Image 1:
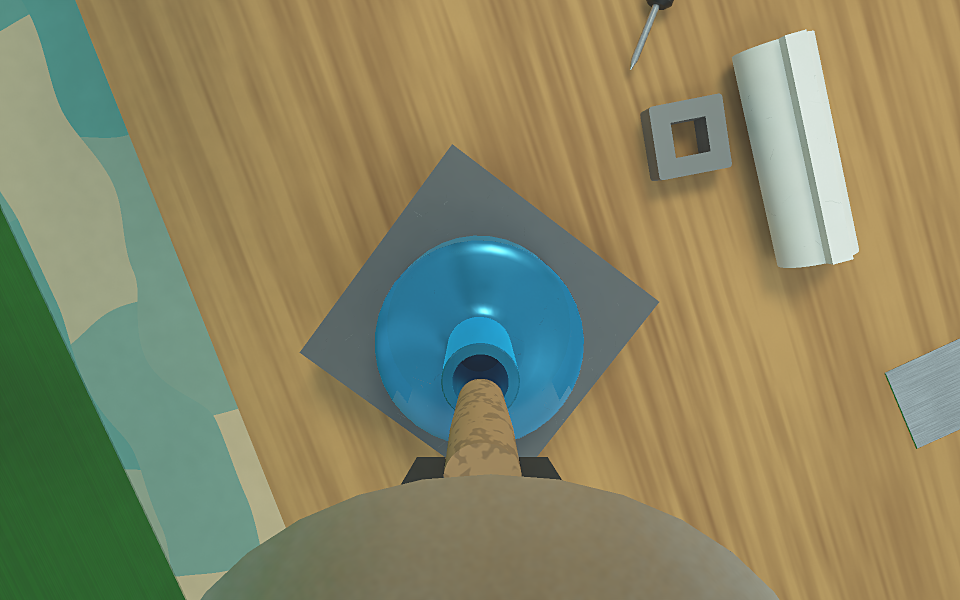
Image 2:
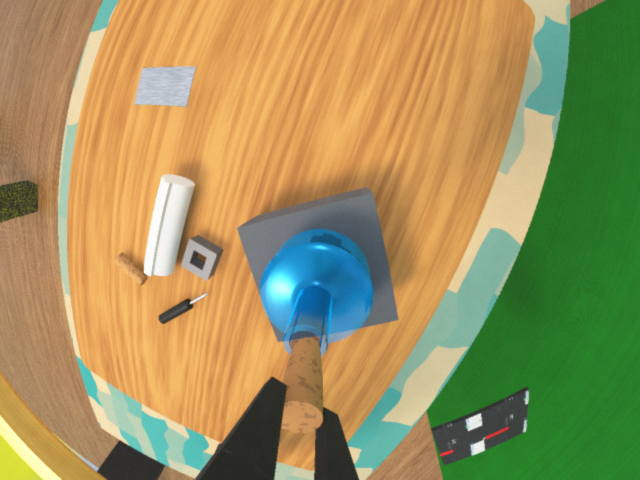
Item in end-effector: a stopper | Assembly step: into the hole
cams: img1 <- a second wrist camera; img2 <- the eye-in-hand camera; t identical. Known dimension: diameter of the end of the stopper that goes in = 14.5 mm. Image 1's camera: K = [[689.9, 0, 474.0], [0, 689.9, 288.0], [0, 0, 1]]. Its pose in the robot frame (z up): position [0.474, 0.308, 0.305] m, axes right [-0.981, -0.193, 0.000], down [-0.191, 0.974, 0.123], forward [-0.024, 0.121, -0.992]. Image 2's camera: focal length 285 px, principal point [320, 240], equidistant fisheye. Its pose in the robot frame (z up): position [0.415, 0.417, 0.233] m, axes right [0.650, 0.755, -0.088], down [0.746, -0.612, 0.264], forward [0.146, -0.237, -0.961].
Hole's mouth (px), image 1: [480, 382]
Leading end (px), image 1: [480, 400]
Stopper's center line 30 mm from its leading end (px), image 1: [482, 453]
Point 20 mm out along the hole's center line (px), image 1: [481, 404]
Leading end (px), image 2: [306, 349]
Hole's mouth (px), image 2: [304, 344]
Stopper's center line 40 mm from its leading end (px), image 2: [298, 415]
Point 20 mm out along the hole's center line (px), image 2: [298, 372]
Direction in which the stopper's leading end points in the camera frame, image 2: [0.03, -0.19, 0.98]
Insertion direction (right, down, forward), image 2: [0.09, -0.26, 0.96]
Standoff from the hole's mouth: 7 mm
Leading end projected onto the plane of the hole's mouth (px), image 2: [308, 340]
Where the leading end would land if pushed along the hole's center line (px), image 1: [480, 393]

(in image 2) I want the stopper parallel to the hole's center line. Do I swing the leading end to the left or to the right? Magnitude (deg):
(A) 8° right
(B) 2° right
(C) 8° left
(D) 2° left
B

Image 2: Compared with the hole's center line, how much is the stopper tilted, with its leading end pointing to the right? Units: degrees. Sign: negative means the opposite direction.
-2

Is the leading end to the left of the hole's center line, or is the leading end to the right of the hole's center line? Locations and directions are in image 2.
Right

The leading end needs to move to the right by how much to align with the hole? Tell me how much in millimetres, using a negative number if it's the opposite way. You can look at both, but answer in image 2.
-1

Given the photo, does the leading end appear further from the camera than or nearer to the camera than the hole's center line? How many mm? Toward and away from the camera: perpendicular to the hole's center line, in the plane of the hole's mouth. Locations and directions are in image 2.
Nearer, 3 mm

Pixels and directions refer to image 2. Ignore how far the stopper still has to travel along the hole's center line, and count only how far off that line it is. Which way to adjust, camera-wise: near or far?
Far.

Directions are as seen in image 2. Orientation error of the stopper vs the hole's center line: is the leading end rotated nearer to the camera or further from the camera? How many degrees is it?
Further, 5°

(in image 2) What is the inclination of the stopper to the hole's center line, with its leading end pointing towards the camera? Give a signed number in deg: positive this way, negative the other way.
-5

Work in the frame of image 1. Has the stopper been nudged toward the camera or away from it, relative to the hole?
Away from it

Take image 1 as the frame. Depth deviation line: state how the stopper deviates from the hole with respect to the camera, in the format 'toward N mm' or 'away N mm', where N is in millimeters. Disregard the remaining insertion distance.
away 3 mm
